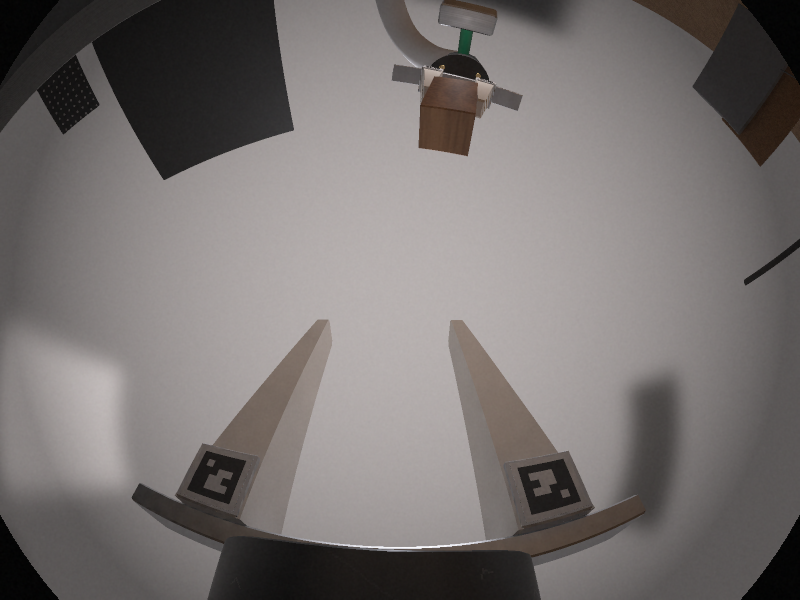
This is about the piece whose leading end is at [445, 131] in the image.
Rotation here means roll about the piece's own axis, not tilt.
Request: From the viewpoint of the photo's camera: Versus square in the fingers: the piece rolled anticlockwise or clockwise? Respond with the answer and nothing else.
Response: anticlockwise
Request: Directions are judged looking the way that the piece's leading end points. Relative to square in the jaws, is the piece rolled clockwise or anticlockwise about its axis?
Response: clockwise
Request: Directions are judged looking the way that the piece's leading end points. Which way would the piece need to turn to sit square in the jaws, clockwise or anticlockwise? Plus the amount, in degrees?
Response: anticlockwise, 5 degrees
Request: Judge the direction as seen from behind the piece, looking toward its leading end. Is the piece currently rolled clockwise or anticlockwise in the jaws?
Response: clockwise
